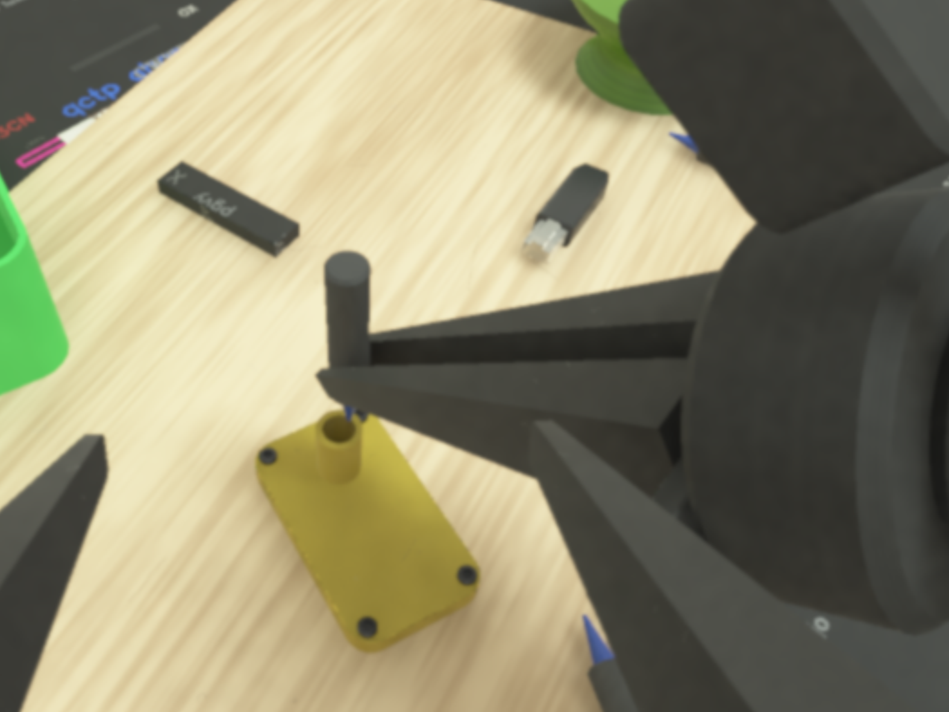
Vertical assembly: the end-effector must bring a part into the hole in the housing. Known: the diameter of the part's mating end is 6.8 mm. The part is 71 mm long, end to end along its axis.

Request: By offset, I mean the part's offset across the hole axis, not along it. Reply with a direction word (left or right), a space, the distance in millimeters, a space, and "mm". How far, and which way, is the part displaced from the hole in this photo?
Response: right 3.1 mm
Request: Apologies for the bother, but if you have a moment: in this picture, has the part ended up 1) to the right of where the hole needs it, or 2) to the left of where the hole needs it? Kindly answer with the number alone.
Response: 1
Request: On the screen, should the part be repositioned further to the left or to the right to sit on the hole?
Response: It should be repositioned further to the left.
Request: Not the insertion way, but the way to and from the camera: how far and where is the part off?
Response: 3.6 mm too far from the camera
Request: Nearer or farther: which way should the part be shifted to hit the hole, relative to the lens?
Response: Nearer
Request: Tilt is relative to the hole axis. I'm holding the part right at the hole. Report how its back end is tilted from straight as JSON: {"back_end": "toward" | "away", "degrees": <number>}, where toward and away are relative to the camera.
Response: {"back_end": "toward", "degrees": 1.6}
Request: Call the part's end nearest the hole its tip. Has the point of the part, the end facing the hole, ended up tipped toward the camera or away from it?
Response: Away from it
